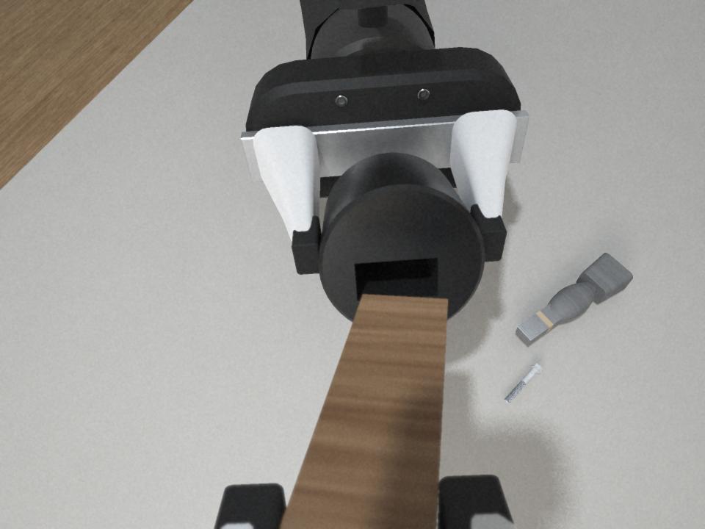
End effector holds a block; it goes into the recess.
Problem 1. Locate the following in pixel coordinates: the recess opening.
(396, 279)

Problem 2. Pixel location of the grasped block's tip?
(405, 309)

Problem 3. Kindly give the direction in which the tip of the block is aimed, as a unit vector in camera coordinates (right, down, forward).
[0.20, -0.45, 0.87]

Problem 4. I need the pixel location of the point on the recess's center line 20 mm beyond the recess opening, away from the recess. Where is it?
(402, 311)

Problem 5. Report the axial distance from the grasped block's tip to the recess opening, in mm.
32

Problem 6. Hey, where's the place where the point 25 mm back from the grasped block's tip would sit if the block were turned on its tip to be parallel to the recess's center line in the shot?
(416, 368)

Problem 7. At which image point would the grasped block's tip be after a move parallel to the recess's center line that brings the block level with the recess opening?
(394, 259)

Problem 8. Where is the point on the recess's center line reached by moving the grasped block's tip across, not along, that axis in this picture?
(407, 333)

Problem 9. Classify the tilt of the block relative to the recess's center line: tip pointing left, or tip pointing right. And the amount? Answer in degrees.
12° right

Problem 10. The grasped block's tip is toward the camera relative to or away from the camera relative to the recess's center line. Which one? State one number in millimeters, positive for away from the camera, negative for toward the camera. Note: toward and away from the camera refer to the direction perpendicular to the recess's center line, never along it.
-8

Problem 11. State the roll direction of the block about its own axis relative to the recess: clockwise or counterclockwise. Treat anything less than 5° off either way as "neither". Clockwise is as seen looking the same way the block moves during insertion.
neither

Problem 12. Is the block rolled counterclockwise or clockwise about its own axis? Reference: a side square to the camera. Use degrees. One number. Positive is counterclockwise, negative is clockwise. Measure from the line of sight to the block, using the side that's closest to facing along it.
10
